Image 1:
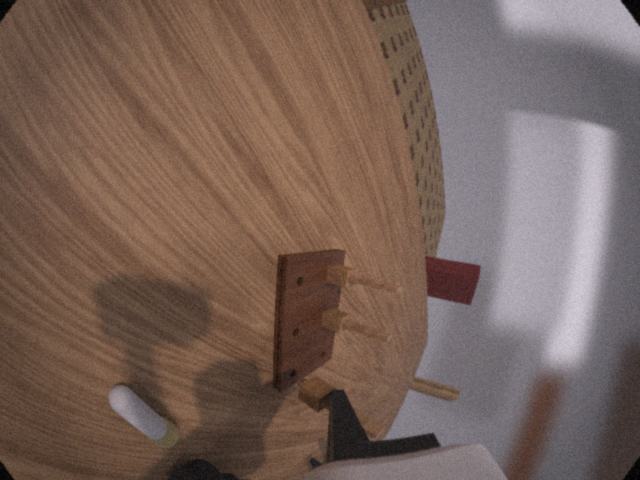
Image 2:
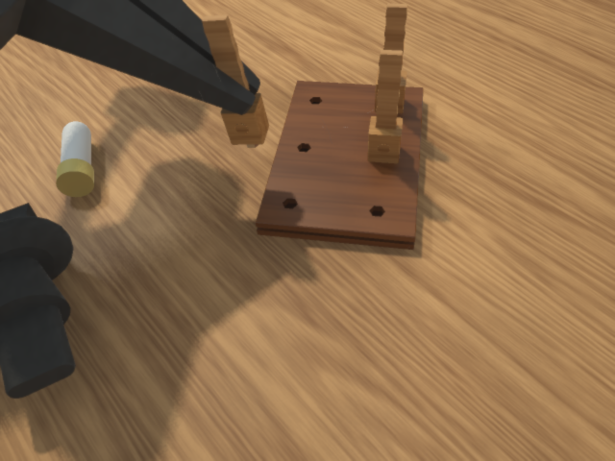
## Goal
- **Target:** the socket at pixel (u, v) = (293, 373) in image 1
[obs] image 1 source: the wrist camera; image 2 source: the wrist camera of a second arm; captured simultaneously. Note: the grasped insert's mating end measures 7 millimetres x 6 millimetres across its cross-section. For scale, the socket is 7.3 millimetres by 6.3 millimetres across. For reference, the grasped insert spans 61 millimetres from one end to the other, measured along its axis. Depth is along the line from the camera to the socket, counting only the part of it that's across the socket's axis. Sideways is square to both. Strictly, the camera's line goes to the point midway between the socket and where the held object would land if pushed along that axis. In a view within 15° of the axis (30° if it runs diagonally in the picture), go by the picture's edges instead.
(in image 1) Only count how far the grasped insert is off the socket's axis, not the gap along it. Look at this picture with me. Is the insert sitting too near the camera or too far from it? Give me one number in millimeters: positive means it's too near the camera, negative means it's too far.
+22 mm

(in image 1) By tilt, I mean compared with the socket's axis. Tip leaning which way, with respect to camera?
Away from the camera.

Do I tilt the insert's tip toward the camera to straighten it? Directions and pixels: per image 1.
Yes.

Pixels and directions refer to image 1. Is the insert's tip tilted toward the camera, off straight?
No.

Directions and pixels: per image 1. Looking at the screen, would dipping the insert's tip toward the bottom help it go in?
Yes

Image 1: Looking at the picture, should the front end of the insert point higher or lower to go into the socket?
lower

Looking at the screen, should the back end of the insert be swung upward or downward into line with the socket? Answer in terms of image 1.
upward
